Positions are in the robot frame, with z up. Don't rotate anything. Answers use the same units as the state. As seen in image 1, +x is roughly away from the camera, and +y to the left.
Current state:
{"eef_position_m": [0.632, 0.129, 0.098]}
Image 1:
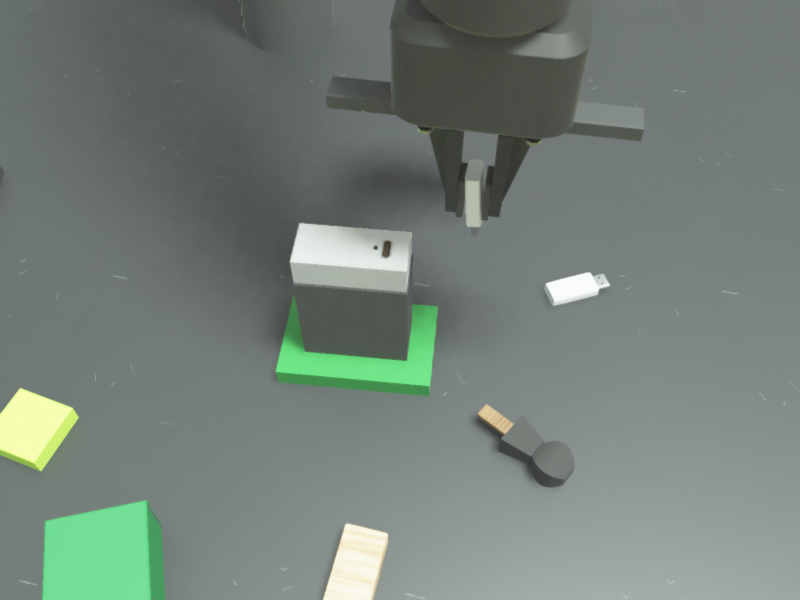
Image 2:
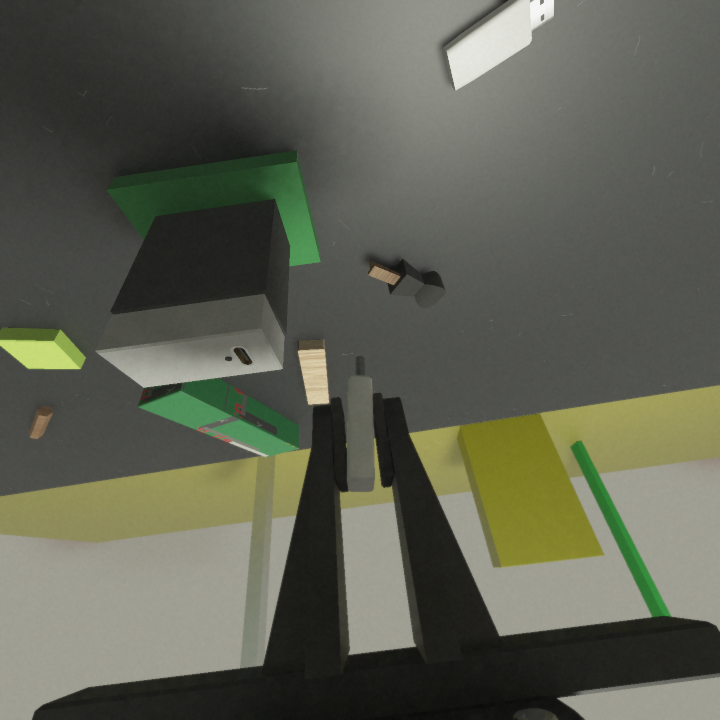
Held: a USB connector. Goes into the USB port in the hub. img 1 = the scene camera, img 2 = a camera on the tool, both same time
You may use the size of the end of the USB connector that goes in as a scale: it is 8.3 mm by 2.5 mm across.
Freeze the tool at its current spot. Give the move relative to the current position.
[0.000, 0.000, 0.000]
